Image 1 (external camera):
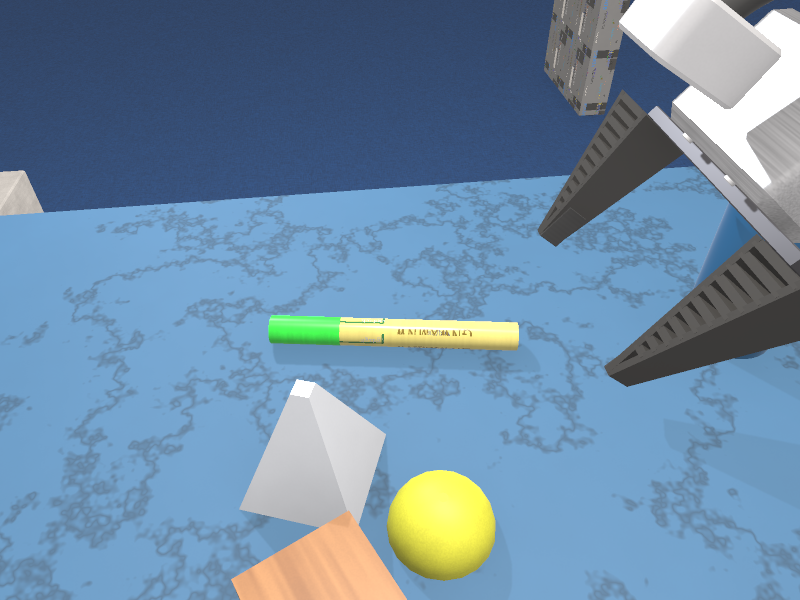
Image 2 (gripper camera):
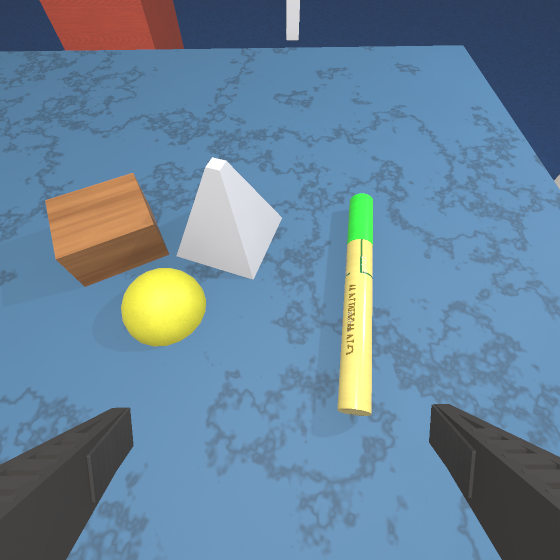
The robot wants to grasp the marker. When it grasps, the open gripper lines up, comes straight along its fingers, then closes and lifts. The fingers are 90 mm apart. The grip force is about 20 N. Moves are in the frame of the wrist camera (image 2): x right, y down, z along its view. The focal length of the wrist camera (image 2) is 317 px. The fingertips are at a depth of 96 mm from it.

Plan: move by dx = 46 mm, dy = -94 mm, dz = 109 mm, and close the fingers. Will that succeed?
No
